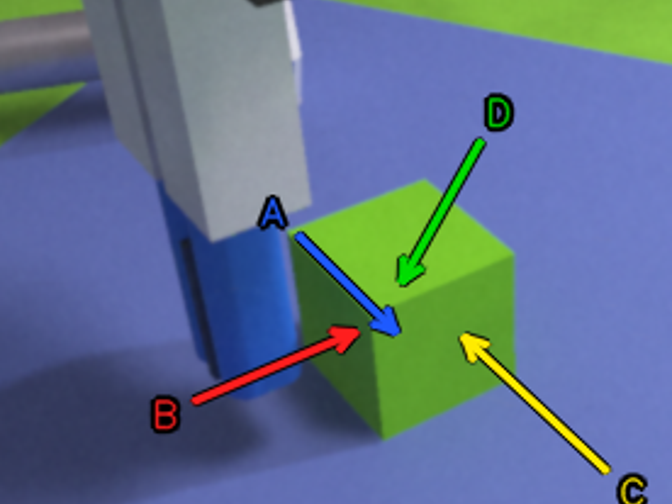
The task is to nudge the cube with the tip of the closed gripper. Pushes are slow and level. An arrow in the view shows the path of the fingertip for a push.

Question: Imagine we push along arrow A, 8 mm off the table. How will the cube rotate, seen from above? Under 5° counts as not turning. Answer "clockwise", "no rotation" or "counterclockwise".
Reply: no rotation
